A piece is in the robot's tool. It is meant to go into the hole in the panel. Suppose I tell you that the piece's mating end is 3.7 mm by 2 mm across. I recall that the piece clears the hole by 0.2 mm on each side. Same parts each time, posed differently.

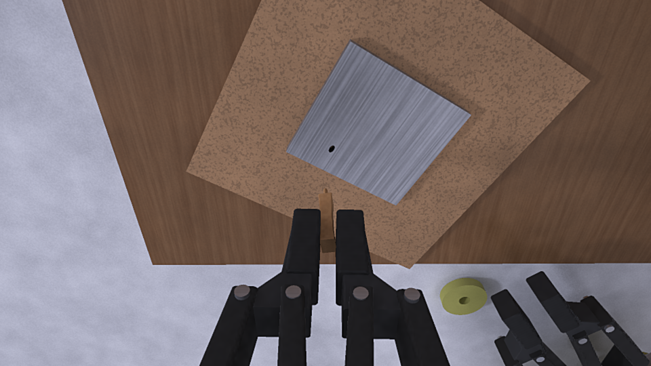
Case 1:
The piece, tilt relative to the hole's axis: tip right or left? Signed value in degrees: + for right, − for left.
-1.8

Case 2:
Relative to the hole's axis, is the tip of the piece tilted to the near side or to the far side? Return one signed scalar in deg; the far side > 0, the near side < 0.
-10.5

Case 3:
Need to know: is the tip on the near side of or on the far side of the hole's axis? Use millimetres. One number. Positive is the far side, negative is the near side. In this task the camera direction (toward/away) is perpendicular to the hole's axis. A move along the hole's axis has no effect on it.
5.1

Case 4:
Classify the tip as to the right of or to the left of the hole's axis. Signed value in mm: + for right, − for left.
-3.1
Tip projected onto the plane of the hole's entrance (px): [325, 158]

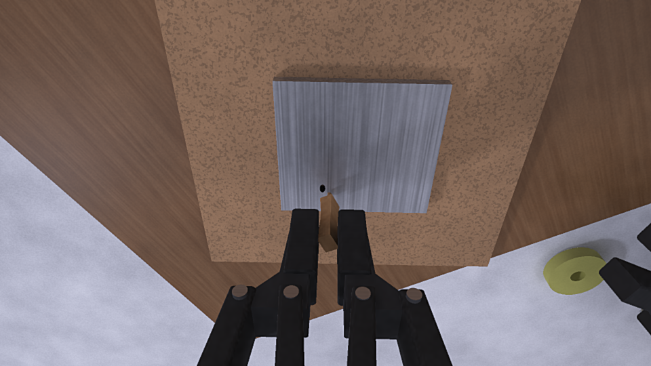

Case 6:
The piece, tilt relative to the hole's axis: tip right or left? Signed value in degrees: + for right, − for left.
1.2

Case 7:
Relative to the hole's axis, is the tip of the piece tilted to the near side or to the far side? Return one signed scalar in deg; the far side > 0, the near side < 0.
-2.0

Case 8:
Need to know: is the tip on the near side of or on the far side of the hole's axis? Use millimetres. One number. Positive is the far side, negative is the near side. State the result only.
2.6

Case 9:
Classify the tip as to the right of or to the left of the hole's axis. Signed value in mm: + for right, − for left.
3.5
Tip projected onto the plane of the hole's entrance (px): [330, 193]
